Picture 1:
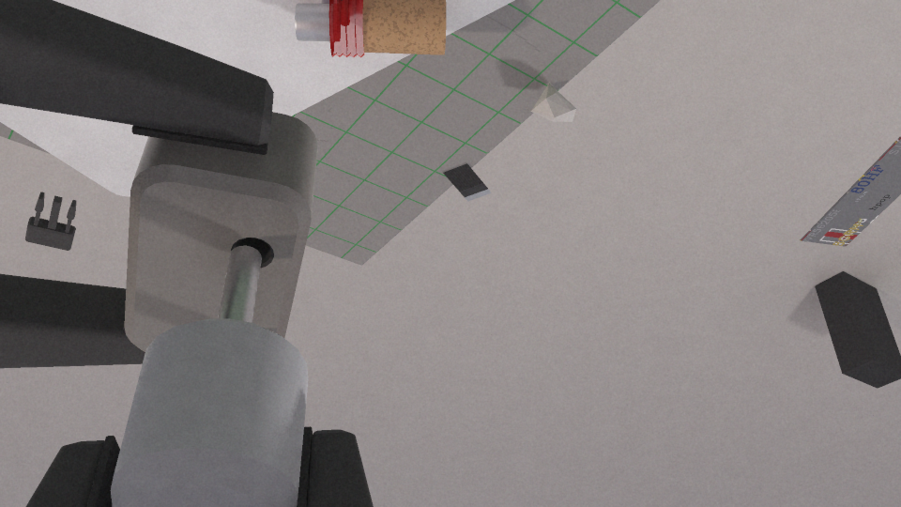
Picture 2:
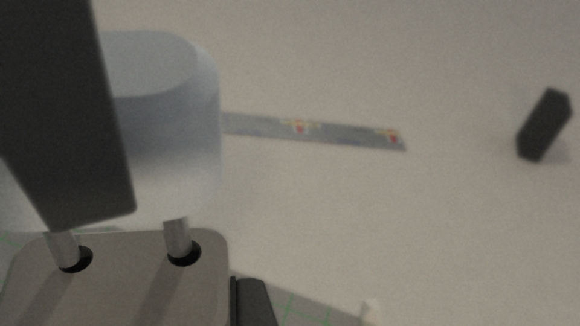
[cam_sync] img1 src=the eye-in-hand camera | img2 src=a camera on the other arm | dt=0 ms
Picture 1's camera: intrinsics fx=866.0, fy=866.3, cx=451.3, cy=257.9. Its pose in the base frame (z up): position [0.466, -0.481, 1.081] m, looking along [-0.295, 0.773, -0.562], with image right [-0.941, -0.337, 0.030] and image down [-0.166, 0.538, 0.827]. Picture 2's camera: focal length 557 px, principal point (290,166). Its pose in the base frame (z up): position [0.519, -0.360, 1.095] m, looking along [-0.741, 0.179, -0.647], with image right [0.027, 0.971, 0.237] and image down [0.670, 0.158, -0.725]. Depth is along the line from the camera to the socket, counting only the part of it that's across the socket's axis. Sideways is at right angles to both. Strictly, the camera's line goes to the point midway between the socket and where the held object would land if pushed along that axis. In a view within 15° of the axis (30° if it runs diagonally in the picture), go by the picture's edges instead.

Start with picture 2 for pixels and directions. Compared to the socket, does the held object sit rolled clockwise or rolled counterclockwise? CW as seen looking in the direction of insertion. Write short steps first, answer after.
Across its tip, its midline runs from (55,260) to (191,248)
Matched to the socket, that would run from (56,256) to (191,251)
So it's rolled about 4° counterclockwise
Final answer: Counterclockwise
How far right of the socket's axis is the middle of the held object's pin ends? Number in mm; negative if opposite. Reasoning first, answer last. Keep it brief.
Tip at (124,254), socket at (130,256)
Gap along the axis ≈ 0.9 mm
Pushed straight in, it lands at (125,257)
Its miss has a component of 4.6 px left
Scale that way ≈ 5.96 px/mm
Offset = 4.6 / 5.96 = 0.8 mm
Final answer: -0.8
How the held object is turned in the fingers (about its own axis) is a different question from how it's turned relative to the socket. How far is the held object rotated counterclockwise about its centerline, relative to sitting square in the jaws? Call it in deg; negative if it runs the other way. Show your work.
Across its tip, its midline runs from (55,260) to (191,248)
Square in the fingers, that would run from (55,271) to (190,238)
So it's rolled about 12° clockwise
Final answer: -12
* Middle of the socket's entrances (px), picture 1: (244,299)
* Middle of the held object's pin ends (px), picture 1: (243,299)
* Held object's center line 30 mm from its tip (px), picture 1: (213,479)
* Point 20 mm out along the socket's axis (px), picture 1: (226,407)
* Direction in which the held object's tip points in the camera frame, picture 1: [-0.05, -0.70, 0.71]
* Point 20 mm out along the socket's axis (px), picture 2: (105,177)
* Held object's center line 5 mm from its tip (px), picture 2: (120,236)
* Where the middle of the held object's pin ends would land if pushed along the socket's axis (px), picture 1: (243,295)
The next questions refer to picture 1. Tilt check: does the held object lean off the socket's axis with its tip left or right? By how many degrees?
0°
